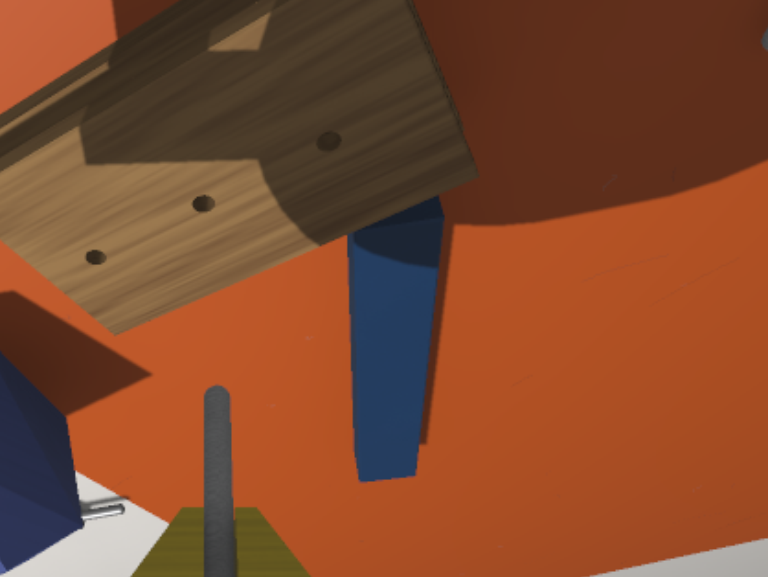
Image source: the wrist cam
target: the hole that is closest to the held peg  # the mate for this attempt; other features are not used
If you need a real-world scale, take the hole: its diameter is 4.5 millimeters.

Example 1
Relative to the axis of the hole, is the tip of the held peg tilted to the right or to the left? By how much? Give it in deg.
2 deg right
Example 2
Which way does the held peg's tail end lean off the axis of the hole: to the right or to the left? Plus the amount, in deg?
2 deg left
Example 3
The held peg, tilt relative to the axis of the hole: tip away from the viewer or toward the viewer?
away
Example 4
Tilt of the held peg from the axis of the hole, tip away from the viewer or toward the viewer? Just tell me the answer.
away
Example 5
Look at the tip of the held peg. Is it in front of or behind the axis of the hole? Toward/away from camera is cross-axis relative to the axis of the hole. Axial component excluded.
in front
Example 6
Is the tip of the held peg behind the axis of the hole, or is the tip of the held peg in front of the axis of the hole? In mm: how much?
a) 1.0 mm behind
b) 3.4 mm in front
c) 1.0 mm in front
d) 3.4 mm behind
b
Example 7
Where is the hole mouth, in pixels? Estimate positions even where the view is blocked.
(203,203)
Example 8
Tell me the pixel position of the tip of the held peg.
(216,388)
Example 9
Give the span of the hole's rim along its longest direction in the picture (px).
23
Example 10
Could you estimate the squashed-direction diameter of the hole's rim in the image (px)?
17
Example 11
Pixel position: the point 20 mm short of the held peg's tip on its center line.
(218,495)
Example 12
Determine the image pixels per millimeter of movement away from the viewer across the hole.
3.9
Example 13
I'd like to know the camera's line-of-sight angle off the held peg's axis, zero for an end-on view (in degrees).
50
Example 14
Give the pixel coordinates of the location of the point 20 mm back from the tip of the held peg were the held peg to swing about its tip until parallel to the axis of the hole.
(224,501)
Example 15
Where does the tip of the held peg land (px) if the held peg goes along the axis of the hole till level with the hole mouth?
(204,190)
